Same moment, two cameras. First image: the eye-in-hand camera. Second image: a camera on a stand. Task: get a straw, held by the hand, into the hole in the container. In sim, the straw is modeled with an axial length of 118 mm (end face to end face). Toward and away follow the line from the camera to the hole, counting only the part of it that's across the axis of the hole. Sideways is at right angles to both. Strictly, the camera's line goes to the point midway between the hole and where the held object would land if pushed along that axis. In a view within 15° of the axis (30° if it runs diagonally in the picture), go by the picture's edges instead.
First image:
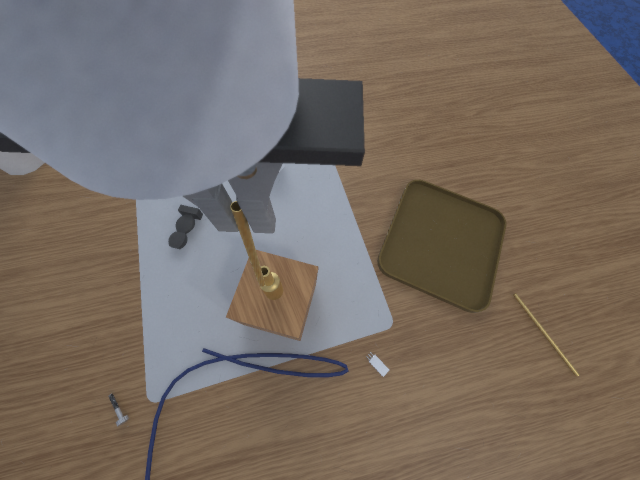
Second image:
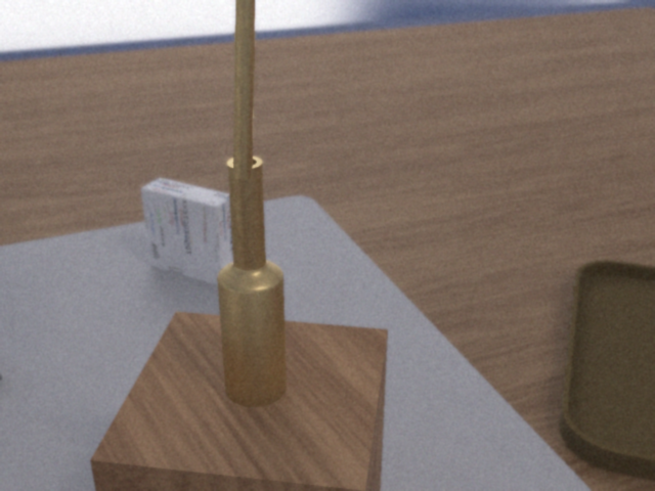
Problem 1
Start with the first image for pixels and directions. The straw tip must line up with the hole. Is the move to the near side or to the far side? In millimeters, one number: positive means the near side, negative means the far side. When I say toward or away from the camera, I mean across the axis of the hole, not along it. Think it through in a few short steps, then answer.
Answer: The first image: leading end at (261, 283), hole at (263, 271)
The second image: leading end at (242, 175), hole at (244, 162)
Let g be the gap along the axis, d the offset away from the first image's camera, and s the offset to the right in the first image
s ≈ -6.0 mm
In the first image it looks -7.7 mm out along the axis: 0.31 g + 0.95 d + 0.04 s = -7.7
In the second image it looks -3.5 mm out along the axis: 0.93 g + 0.32 d + 0.21 s = -3.5
Solving: g = 0.3 mm, d = -8.0 mm
Answer: -8.0
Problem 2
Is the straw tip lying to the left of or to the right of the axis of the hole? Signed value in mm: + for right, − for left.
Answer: -6.0
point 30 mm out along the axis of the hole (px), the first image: (257, 259)
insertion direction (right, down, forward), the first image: [-0.05, 0.38, 0.93]
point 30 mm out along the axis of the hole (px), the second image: (239, 51)
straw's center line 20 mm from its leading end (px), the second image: (243, 100)
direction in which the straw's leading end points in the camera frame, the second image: [-0.06, 0.90, 0.44]
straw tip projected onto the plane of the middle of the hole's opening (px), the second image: (242, 177)
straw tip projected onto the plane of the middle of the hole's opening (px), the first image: (261, 283)
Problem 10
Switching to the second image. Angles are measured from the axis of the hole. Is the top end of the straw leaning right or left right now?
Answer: Right
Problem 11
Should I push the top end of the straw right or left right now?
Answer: Left
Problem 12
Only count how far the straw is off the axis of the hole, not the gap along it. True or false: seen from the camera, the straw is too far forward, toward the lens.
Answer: True
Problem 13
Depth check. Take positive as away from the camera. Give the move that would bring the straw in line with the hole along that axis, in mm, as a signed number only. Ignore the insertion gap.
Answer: +10.0
